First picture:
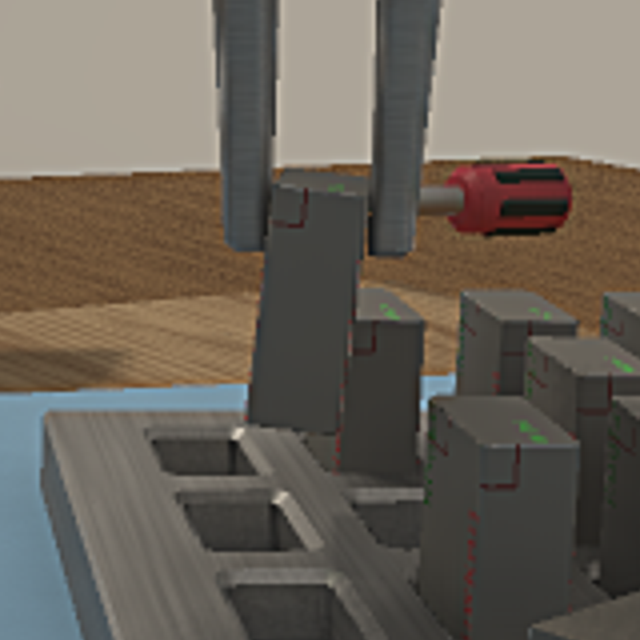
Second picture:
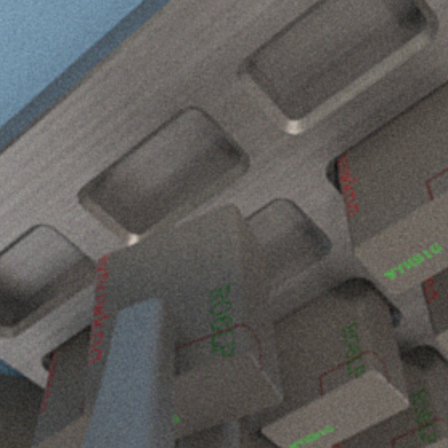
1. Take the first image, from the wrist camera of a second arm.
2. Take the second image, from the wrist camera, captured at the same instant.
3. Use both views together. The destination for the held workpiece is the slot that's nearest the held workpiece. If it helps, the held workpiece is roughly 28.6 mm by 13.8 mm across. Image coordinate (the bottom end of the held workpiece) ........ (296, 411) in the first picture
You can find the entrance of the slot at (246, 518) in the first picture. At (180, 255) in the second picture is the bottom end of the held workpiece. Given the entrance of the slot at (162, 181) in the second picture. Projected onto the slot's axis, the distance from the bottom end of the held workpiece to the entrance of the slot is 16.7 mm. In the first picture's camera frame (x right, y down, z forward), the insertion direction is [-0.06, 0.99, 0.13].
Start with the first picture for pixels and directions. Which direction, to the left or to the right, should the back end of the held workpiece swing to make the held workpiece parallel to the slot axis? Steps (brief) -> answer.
Leading end at (296, 411)
30 mm back along its center line: (320, 215)
If it were straight, that would be at (306, 215)
The difference has a component of 14.1 px to the right
At about 6.7 px/mm, that's 14.1 / 6.7 = 2.1 mm
Its back end leans asin(2.1 / 30) = 4° that way, so its leading end points to the left
Answer: Left
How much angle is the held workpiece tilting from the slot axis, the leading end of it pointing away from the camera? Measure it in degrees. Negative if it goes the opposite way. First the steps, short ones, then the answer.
If it were straight, the held workpiece would be seen about 77° from end-on
It's seen about 78° from end-on
Its back end leans 78 - 77 = 1° further from the camera, so its leading end points nearer to the camera
Answer: -1
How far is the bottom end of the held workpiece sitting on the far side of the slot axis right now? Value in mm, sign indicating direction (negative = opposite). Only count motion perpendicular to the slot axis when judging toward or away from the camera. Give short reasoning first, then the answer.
The first picture: leading end at (296, 411), slot at (246, 518)
The second picture: leading end at (180, 255), slot at (162, 181)
Let g be the gap along the axis, d the offset away from the first picture's camera, and s the offset to the right in the first picture
s ≈ 6.8 mm
In the first picture it looks 16.3 mm out along the axis: 0.96 g + 0.28 d = 16.3
In the second picture it looks 5.0 mm across the axis (right is positive): 0.79 d + 0.62 s = 5.0
Solving: g = 16.7 mm, d = 1.0 mm
Answer: +1.0
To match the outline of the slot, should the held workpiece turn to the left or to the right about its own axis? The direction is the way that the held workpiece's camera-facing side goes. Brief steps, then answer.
Across its leading end, its midline runs from (251, 405) to (341, 417)
Matched to the slot, that would run from (251, 408) to (340, 414)
So it's rolled about 14° to the left
Answer: Right
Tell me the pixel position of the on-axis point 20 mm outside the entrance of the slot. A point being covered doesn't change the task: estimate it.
(252, 389)
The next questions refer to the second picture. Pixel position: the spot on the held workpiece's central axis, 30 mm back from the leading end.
(182, 380)
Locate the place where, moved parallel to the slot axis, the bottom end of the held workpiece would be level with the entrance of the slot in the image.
(184, 203)
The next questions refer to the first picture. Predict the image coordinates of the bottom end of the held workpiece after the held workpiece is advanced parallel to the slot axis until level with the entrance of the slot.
(291, 518)
